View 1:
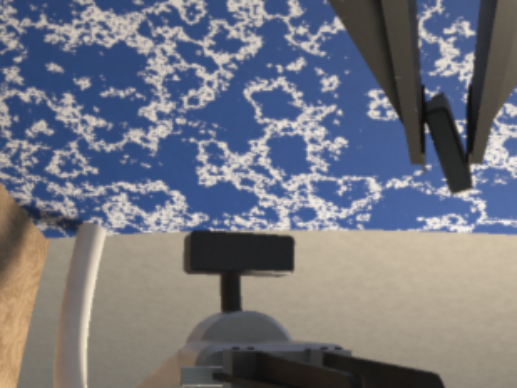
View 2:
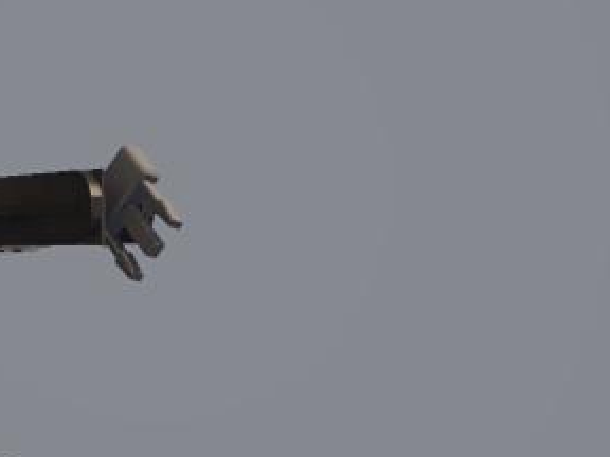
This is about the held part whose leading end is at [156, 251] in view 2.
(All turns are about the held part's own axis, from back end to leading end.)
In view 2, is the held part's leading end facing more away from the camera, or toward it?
Toward
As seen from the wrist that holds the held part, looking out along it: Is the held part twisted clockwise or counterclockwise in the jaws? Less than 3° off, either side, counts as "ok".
Counterclockwise
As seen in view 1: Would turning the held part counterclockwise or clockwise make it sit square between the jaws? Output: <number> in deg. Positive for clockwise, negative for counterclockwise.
18
